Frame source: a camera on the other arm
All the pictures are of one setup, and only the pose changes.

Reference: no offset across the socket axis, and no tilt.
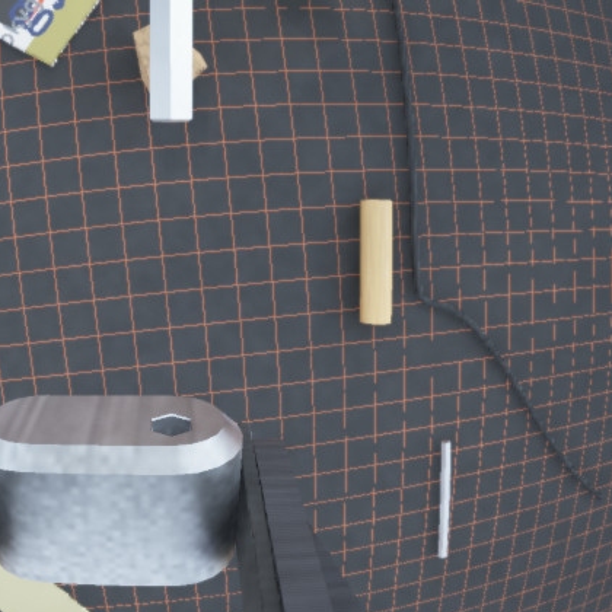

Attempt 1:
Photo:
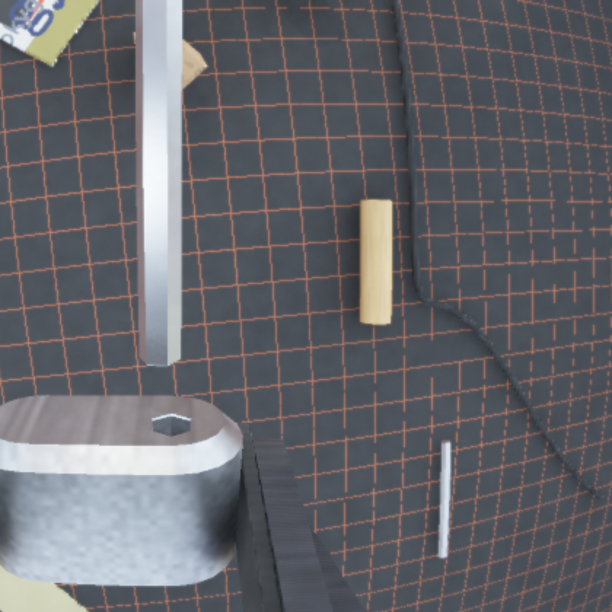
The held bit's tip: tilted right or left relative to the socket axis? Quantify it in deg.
0 degrees
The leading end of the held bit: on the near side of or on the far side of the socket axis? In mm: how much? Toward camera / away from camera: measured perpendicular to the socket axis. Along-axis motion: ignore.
far side, 0.1 mm

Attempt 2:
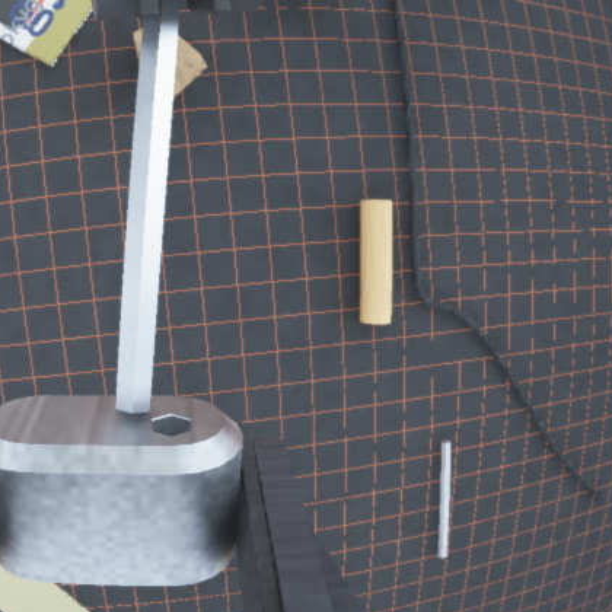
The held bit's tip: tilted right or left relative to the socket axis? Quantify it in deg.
left, 5 degrees
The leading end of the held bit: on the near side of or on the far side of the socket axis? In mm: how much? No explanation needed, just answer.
far side, 2.8 mm
